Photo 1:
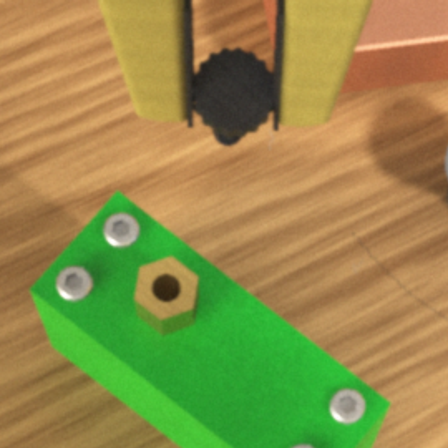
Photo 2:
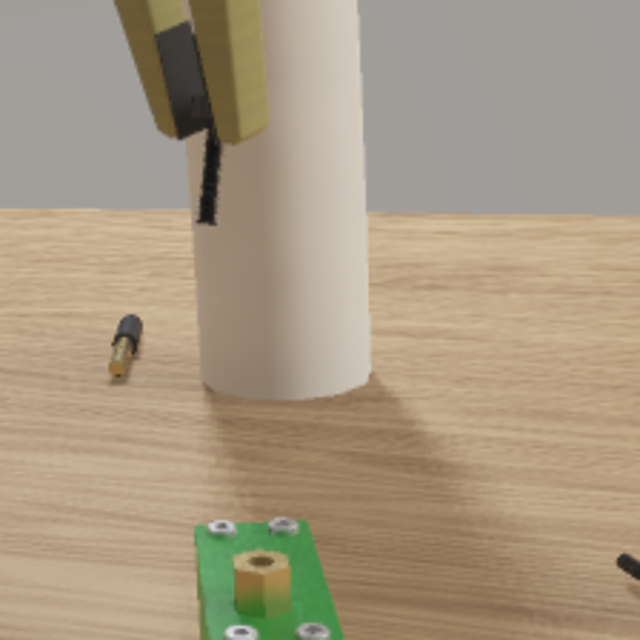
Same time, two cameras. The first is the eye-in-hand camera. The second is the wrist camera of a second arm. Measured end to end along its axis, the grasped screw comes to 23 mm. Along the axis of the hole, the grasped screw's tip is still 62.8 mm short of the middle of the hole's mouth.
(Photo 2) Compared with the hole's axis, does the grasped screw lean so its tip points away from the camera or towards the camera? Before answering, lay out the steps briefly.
If it were straight, the grasped screw would be seen about 78° from end-on
It's seen about 88° from end-on
Its tail end leans 88 - 78 = 10° away from the camera, so its tip points towards the camera
=> Towards
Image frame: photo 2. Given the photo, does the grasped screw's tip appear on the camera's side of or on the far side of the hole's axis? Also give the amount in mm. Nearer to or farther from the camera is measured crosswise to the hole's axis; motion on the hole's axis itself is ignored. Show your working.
Photo 2: tip at (206, 224), hole at (260, 561)
Photo 1: tip at (227, 131), hole at (166, 287)
Let g be the gap along the axis, d the offset away from photo 2's camera, and s the offset to the right in photo 2
s ≈ -7.1 mm
In photo 2 it looks 60.5 mm out along the axis: 0.92 g + 0.4 d = 60.5
In photo 1 it looks 19.0 mm out along the axis: 0.32 g - 0.72 d - 0.62 s = 19.0
Solving: g = 62.5 mm, d = 7.5 mm
=> Far side, 7.5 mm
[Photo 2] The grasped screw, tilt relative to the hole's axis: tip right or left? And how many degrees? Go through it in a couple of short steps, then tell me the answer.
Tip at (206, 224)
10 mm back along its center line: (211, 169)
If it were straight, that would be at (203, 170)
The difference has a component of 7.9 px right
At about 5.65 px/mm, that's 7.9 / 5.65 = 1.4 mm
Its tail end leans asin(1.4 / 10) = 8° that way, so its tip points left
=> Left, 8°
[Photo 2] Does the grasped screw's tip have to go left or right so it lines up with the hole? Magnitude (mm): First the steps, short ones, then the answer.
Tip at (206, 224), hole at (260, 561)
Gap along the axis ≈ 62.8 mm
Pushed straight in, it lands at (221, 546)
Its miss has a component of 38.2 px left
Scale that way ≈ 5.41 px/mm
Offset = 38.2 / 5.41 = 7.1 mm
=> Right, 7.1 mm
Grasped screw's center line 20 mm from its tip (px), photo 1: (233, 95)
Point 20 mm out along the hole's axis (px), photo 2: (256, 460)
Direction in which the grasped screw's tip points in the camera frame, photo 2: [-0.08, 0.99, 0.11]
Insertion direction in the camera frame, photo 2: [0.09, 0.96, 0.25]
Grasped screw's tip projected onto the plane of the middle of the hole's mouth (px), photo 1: (227, 287)
